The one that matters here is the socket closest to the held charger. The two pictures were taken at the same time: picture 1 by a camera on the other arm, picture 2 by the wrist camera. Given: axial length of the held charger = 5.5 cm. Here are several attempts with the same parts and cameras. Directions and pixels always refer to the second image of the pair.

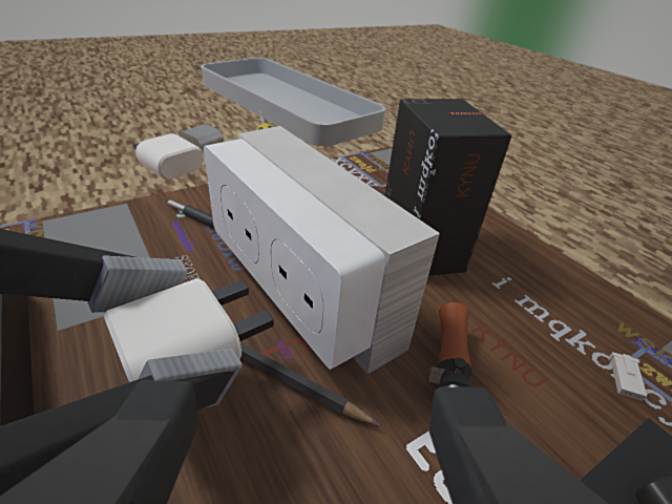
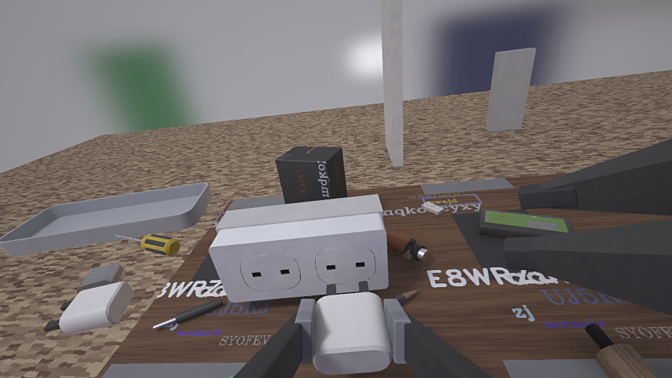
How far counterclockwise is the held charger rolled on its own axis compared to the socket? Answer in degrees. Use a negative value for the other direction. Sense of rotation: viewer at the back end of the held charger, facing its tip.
0

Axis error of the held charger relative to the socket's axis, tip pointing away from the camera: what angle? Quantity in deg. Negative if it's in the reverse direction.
0

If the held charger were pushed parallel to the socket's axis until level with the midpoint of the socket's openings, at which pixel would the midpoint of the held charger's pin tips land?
[345, 266]

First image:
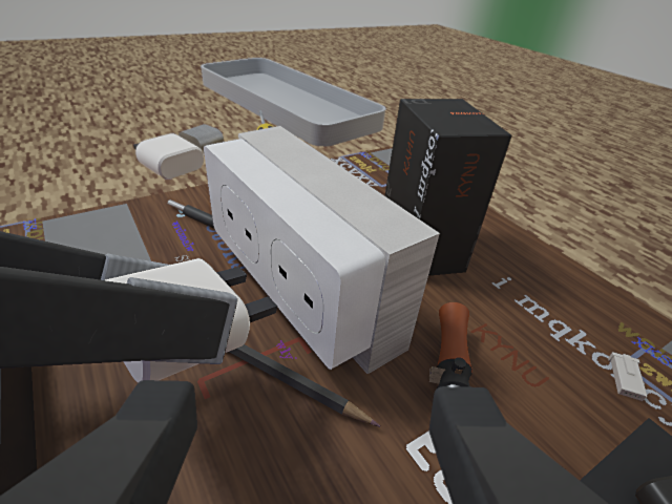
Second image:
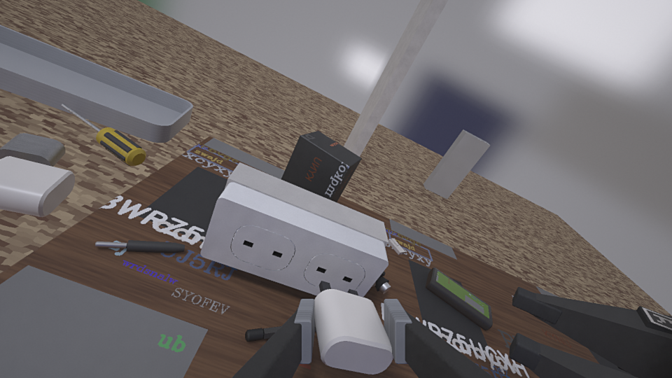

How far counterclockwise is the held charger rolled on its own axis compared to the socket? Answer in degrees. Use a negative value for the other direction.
-2

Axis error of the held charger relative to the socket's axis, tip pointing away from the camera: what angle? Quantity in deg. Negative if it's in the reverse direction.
8

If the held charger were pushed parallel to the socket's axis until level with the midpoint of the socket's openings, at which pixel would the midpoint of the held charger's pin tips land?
[338, 268]

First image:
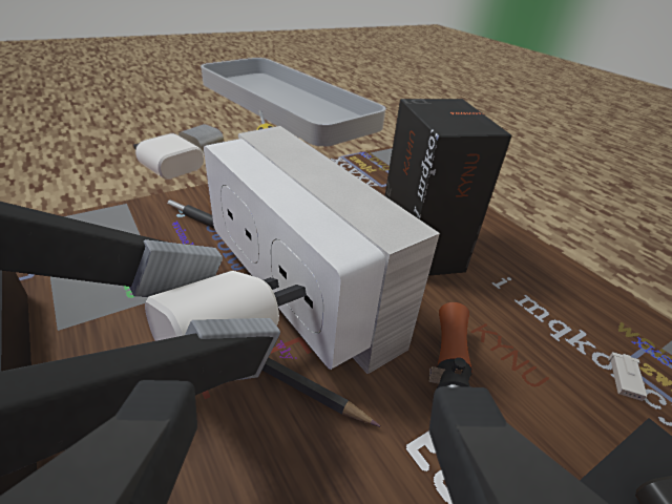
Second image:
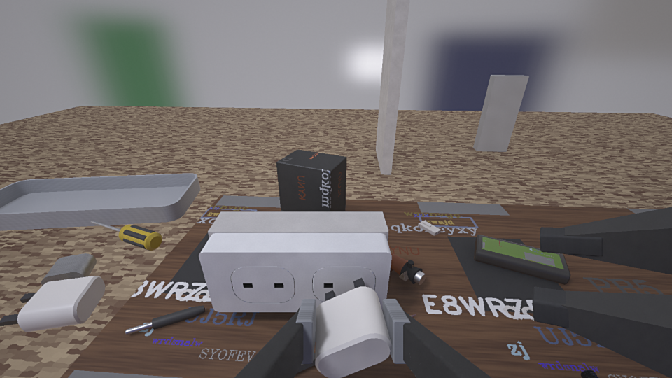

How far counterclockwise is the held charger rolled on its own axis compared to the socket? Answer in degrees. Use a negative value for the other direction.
27

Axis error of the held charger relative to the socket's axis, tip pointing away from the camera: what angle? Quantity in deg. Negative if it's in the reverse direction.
6

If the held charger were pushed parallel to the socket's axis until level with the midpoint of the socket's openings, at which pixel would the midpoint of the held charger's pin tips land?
[344, 283]

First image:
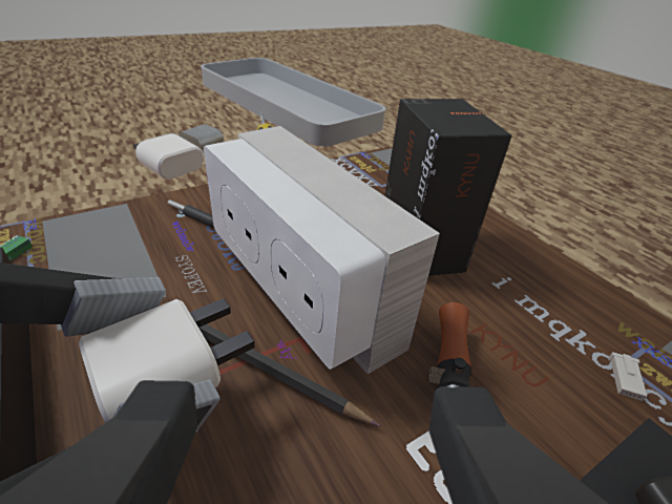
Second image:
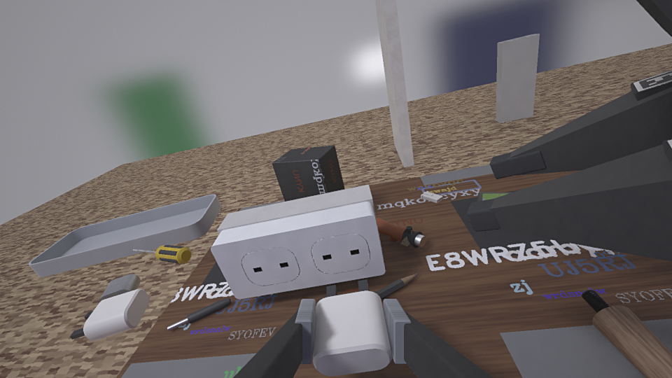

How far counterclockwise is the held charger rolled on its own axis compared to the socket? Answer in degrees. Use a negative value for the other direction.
0

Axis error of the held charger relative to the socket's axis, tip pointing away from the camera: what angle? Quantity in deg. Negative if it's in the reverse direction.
-2

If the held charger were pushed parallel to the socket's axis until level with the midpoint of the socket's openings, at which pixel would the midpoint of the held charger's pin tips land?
[345, 257]

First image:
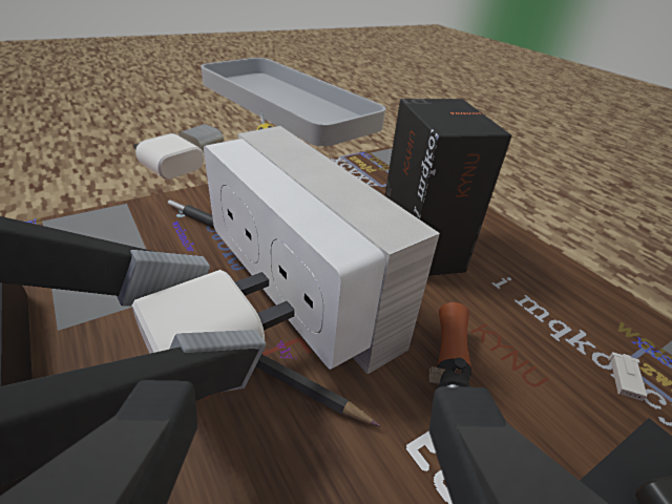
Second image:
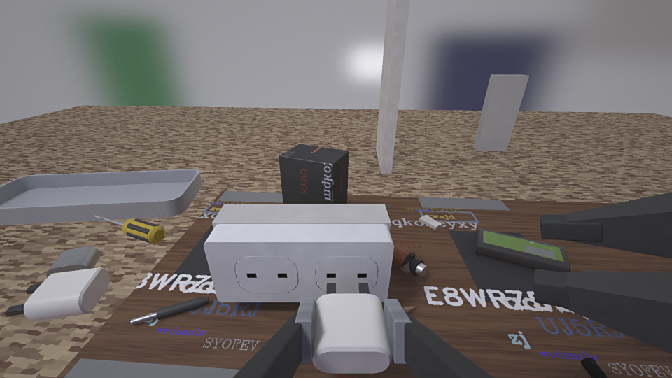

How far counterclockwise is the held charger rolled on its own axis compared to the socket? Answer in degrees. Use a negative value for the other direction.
0

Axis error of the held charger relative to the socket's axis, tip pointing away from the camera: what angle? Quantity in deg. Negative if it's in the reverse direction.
0

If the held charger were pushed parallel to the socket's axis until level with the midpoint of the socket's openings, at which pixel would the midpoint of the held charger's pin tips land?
[346, 275]

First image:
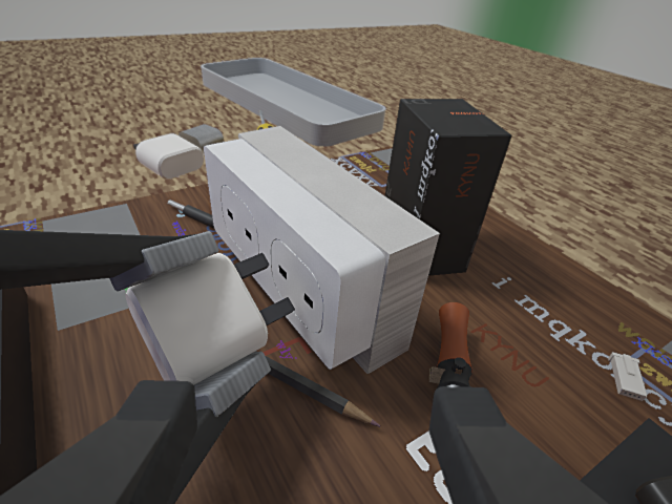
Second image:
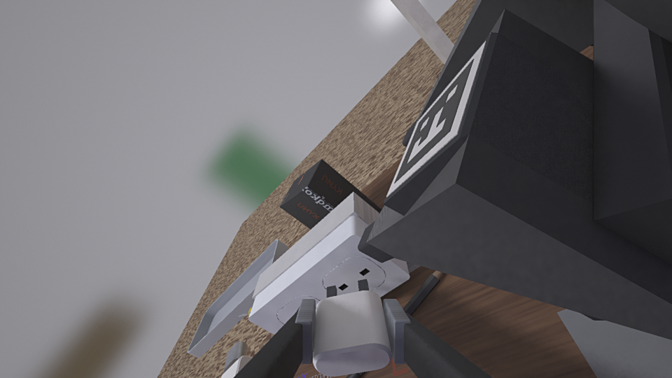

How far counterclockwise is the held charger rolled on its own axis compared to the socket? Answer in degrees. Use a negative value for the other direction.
-32

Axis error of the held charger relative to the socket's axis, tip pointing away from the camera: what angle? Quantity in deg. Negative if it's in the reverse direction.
3

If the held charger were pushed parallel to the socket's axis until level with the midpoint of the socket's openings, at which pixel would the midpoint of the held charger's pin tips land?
[347, 274]
